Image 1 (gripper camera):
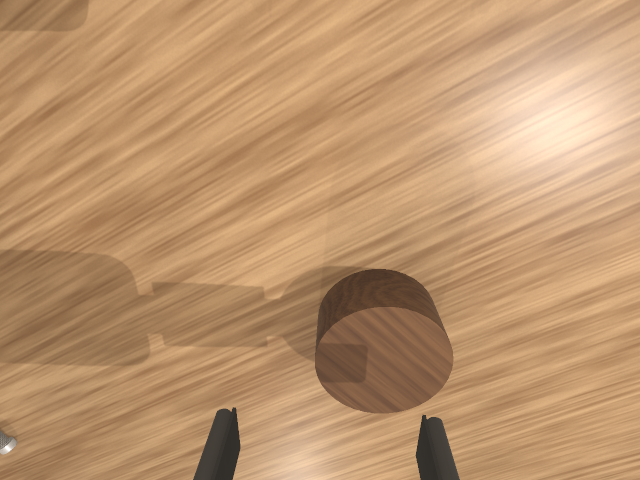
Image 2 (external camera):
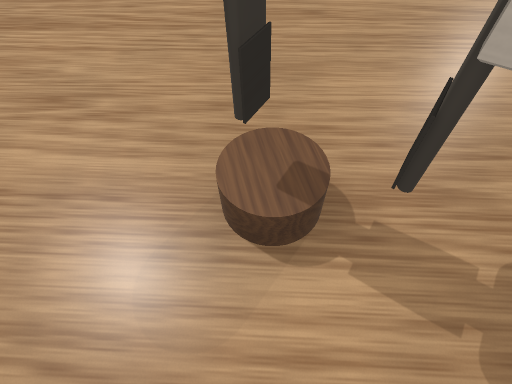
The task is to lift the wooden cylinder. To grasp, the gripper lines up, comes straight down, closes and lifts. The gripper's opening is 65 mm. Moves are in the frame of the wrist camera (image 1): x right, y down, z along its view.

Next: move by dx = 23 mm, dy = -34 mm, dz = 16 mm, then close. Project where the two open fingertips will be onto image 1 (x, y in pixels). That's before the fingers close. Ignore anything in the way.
(304, 324) and (467, 329)

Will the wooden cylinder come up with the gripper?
No
